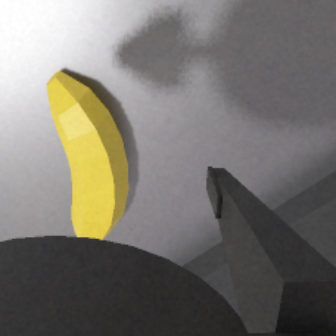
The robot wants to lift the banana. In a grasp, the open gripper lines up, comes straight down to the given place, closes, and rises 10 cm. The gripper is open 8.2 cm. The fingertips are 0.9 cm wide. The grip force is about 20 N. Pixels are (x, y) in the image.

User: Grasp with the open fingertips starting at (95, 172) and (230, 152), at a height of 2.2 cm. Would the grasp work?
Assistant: No
